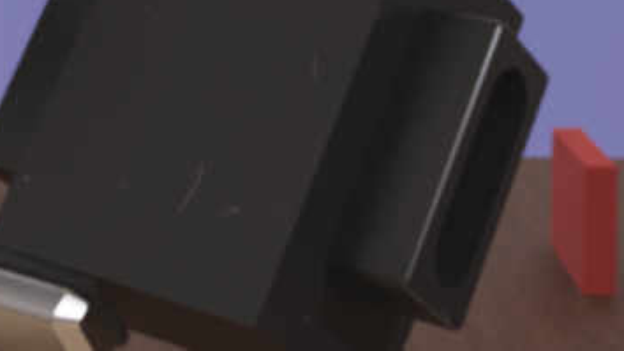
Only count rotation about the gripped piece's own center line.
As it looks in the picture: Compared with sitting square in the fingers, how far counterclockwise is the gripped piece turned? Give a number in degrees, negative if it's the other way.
16.8
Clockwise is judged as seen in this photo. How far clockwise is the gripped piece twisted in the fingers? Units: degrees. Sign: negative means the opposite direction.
-16.8
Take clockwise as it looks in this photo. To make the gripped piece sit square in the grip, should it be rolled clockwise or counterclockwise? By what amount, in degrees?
clockwise, 16.8°
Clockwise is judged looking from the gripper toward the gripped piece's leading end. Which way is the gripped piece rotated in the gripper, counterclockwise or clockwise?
clockwise
